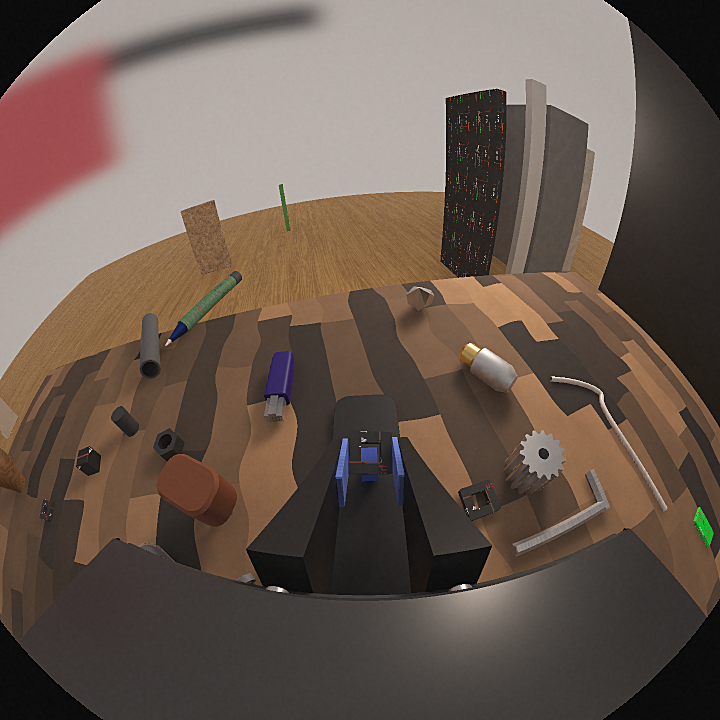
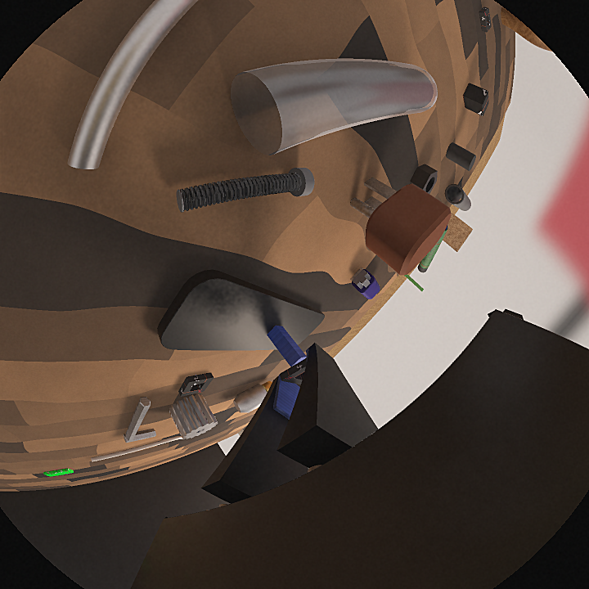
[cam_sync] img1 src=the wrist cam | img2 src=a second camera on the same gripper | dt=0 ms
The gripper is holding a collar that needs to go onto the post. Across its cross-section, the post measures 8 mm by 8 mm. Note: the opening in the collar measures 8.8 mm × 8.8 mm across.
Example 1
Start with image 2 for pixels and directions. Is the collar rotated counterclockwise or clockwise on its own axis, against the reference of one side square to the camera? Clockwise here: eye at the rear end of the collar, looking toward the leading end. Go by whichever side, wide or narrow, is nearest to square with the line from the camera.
counterclockwise
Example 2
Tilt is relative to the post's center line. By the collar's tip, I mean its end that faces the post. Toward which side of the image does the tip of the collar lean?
Right
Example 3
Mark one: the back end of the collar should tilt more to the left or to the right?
right
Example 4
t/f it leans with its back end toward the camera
true
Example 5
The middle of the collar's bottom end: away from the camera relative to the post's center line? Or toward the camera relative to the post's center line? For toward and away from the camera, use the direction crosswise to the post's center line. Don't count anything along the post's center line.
toward
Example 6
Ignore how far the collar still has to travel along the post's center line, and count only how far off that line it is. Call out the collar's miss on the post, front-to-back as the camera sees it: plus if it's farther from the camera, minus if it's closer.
-1.0 mm
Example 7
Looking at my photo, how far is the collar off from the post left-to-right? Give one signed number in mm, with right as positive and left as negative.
-1.0 mm
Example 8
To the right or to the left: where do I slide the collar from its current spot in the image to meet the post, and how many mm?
To the right, 1.0 mm
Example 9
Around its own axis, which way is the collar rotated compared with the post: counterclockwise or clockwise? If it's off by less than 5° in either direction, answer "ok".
ok
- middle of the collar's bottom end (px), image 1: (369, 453)
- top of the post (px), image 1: (368, 455)
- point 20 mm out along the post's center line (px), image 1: (367, 433)
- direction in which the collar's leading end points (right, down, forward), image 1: [-0.12, 0.46, 0.88]
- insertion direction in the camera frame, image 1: [0.07, 0.72, 0.69]
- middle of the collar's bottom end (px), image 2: (302, 368)
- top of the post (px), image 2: (299, 361)
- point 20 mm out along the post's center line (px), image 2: (321, 390)
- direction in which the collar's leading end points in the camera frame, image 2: [-0.28, -0.69, 0.66]
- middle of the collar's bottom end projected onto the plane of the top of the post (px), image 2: (297, 362)
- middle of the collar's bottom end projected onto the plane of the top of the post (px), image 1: (369, 457)
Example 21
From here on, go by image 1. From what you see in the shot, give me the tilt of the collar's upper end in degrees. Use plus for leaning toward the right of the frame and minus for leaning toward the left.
10.4°
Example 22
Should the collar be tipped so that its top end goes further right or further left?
left
